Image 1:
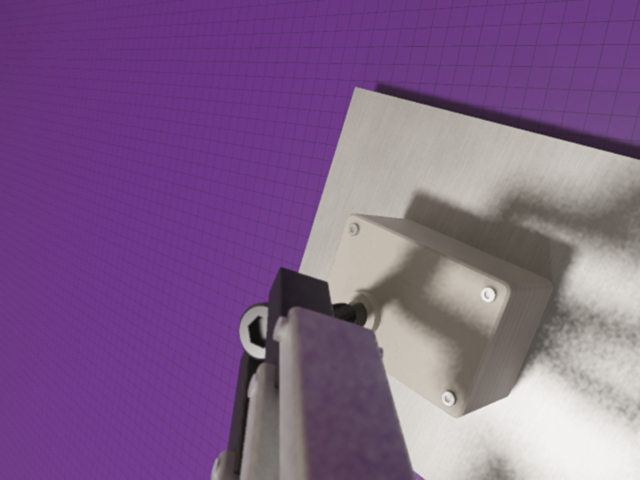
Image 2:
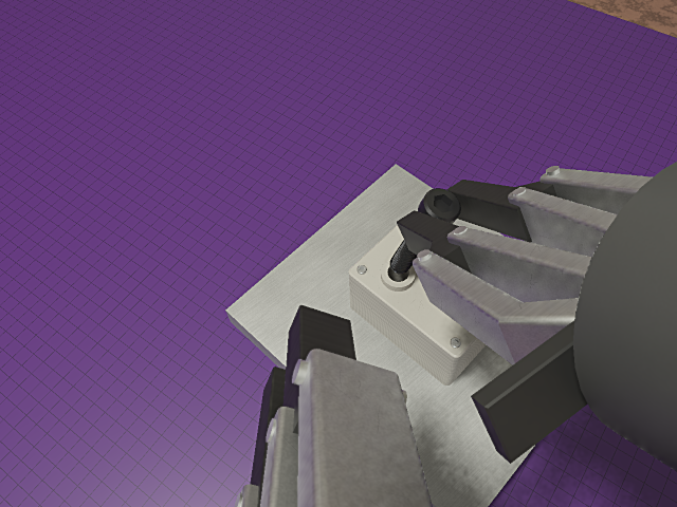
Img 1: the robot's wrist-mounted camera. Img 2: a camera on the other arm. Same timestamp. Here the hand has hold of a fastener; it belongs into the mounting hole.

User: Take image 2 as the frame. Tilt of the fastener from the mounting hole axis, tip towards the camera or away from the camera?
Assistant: Away

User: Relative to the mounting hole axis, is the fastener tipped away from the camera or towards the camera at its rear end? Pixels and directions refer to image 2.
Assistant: Towards

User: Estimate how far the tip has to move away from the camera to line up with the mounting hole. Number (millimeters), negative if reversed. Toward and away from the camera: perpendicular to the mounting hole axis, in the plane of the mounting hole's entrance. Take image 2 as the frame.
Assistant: 0

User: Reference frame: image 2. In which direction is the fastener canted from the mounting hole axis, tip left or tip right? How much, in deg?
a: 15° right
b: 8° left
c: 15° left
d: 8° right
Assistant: c

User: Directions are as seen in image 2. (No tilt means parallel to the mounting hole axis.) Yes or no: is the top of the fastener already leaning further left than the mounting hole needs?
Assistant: no
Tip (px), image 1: (344, 316)
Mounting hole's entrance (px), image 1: (355, 314)
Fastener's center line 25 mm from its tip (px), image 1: (312, 322)
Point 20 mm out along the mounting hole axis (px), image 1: (318, 319)
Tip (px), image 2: (399, 265)
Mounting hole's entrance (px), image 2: (398, 272)
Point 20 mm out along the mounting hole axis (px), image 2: (400, 249)
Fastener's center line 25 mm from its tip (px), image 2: (417, 240)
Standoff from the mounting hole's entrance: 7 mm
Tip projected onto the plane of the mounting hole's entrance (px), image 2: (398, 272)
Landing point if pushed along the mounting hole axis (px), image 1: (356, 315)
